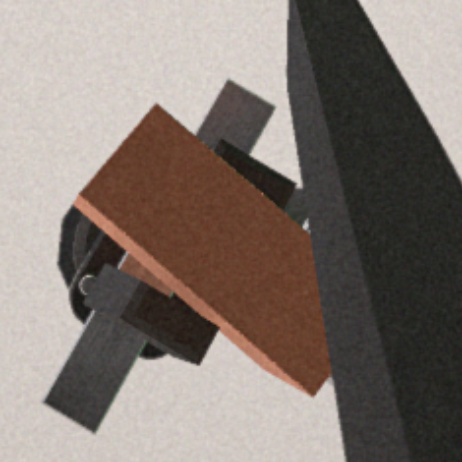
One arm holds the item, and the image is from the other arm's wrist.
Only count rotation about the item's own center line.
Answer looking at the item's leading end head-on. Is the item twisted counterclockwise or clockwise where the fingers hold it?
clockwise

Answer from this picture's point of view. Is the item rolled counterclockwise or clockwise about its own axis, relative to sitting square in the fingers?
clockwise
